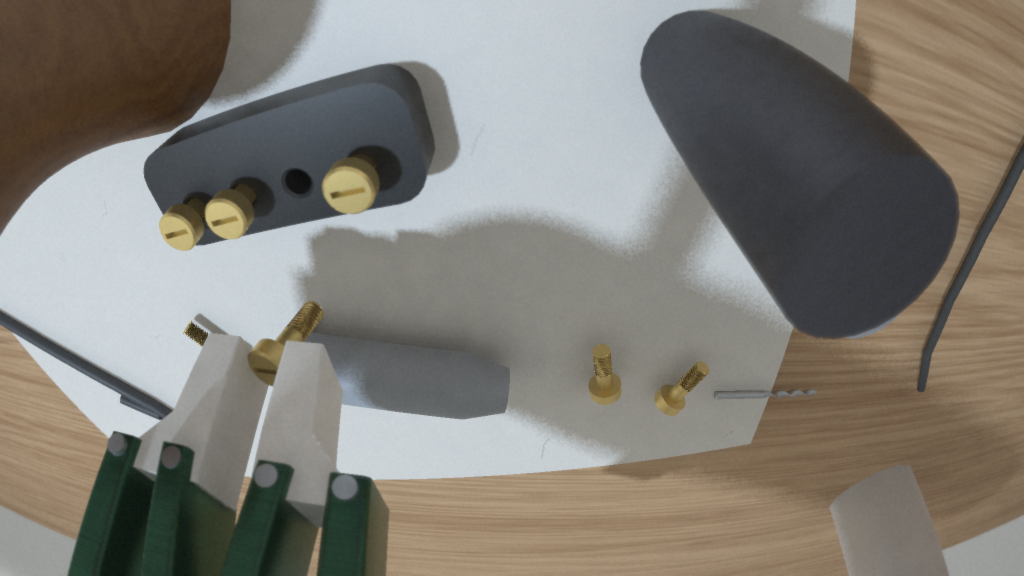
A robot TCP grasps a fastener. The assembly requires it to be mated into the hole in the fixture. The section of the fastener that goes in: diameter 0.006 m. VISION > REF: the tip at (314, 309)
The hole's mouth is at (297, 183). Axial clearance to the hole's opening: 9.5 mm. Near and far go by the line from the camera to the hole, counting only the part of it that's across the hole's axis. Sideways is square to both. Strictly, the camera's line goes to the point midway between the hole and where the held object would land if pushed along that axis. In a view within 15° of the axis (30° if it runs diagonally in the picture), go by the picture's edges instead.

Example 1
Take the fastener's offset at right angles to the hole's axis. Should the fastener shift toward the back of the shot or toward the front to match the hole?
Toward the front

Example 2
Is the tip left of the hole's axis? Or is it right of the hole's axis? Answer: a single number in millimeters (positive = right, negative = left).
18.2

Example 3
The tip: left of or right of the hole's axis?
right
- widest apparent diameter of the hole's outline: 28 px
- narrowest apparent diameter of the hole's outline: 24 px
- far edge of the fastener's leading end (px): (311, 315)
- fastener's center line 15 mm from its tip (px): (283, 348)
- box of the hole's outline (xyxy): [283, 170, 310, 196]
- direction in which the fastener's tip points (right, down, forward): [0.23, -0.59, 0.77]
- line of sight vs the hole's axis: 37°
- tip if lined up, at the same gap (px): (282, 205)
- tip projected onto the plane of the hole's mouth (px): (324, 285)
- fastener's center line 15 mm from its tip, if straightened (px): (297, 353)
